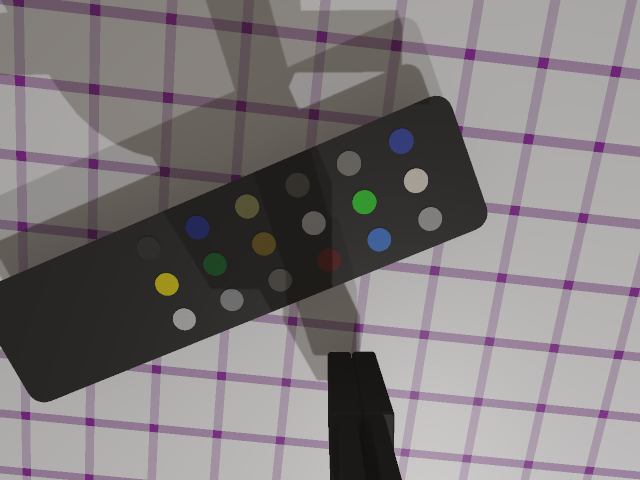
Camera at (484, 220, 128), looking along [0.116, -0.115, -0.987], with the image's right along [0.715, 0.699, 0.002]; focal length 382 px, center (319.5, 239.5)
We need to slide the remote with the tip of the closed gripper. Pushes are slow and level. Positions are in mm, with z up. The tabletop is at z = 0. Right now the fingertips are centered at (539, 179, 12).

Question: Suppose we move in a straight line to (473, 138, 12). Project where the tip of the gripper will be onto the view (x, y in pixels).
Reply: (114, 336)

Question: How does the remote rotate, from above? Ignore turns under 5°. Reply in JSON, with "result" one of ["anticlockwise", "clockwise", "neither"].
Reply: {"result": "clockwise"}

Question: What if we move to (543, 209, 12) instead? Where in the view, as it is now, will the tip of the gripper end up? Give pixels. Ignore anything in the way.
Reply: (425, 330)

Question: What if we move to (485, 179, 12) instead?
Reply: (228, 273)
